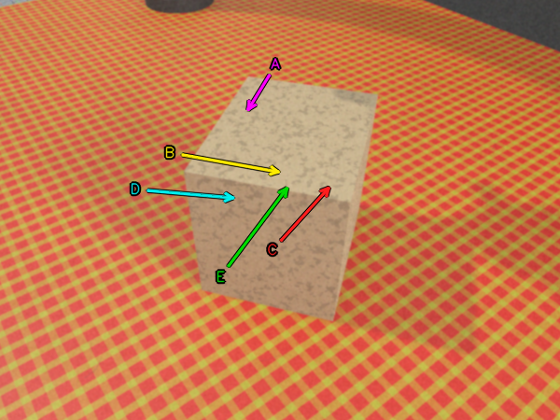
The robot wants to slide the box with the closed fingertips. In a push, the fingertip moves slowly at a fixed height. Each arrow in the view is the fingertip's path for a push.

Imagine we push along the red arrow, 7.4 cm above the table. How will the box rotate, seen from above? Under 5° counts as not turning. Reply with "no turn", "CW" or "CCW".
CCW
